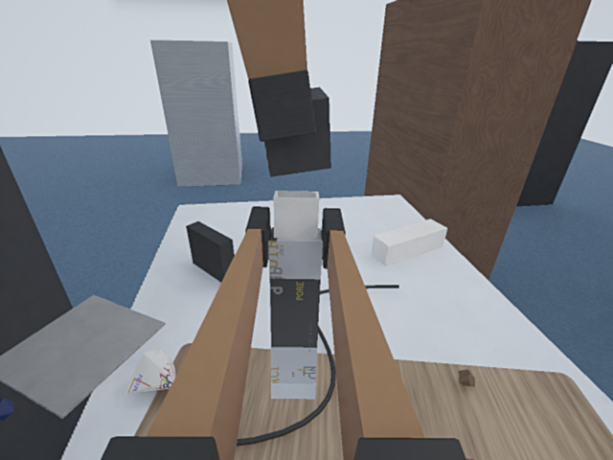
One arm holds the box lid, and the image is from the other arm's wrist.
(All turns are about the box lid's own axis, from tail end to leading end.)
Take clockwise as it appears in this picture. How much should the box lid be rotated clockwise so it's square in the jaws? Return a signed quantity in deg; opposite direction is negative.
+8
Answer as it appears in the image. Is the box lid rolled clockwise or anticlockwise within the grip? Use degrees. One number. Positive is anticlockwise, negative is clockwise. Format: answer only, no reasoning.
+8
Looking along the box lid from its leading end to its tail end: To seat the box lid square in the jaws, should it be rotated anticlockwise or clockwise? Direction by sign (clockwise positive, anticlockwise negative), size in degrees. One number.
-8
